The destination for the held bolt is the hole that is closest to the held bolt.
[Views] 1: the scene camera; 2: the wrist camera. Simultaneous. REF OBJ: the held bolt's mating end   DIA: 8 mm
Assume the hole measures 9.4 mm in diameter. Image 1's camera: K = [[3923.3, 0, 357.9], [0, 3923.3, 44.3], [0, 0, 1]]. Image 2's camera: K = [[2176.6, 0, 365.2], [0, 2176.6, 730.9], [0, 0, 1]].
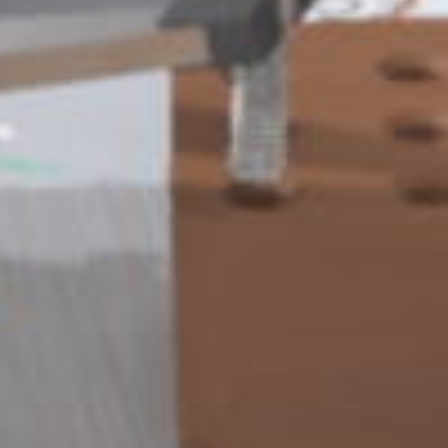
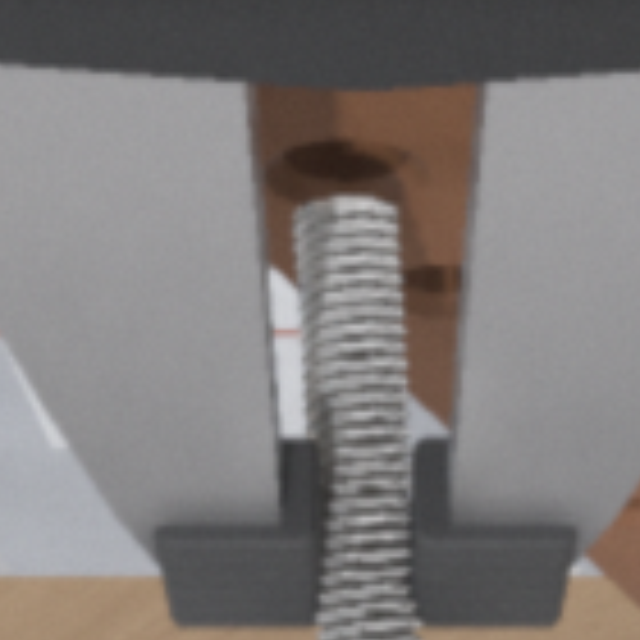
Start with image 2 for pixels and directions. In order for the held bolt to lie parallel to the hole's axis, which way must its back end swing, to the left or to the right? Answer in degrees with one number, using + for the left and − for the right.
+3
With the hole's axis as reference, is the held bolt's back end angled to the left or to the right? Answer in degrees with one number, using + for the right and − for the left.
+3
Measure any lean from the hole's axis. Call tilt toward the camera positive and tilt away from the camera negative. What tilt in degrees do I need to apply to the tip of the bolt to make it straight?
-3°
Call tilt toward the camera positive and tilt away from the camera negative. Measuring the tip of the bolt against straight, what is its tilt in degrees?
+3°
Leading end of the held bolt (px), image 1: (256, 171)
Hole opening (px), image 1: (262, 192)
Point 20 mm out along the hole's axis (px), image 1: (259, 67)
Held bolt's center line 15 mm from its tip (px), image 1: (262, 76)
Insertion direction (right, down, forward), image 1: [0.01, 0.93, 0.38]
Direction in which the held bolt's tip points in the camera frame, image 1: [-0.06, 0.94, 0.34]
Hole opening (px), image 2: (346, 176)
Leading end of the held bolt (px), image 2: (345, 213)
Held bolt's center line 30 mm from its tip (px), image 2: (367, 613)
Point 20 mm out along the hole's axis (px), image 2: (345, 434)
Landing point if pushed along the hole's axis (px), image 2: (345, 171)
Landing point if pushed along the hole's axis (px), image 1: (257, 192)
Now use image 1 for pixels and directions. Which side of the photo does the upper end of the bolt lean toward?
The right.
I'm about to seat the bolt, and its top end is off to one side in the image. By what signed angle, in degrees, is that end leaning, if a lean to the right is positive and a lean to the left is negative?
4°
